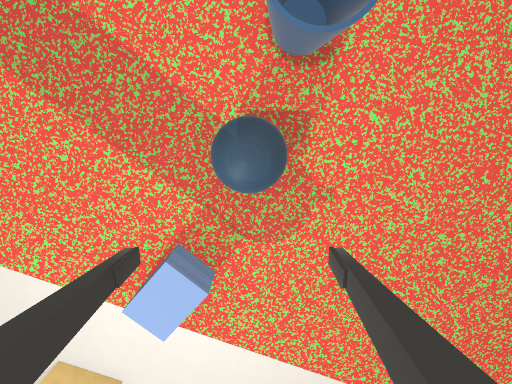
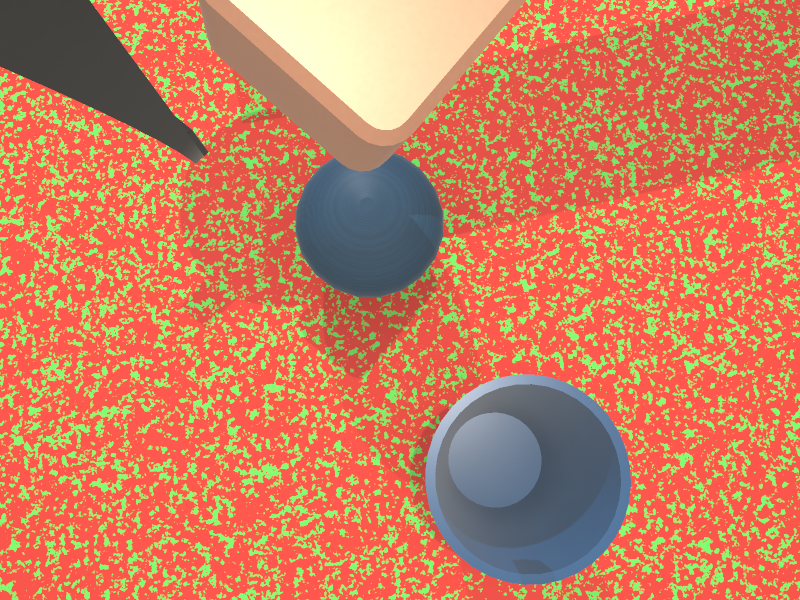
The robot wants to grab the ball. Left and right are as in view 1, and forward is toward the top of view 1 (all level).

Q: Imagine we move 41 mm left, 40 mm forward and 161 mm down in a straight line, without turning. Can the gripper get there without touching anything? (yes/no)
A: no
